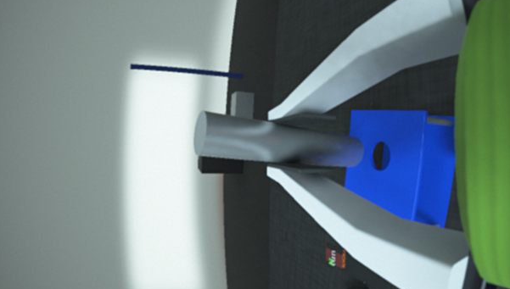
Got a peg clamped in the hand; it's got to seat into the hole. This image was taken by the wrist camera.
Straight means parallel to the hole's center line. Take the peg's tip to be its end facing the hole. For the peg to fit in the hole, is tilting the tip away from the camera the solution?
No
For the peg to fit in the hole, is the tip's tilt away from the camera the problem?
Yes
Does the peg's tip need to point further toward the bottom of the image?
No
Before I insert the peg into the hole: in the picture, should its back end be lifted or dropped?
Dropped
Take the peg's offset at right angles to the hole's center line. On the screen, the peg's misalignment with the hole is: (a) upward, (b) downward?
(a) upward
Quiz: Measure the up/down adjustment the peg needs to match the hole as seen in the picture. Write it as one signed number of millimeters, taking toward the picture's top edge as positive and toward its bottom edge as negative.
-3.3 mm
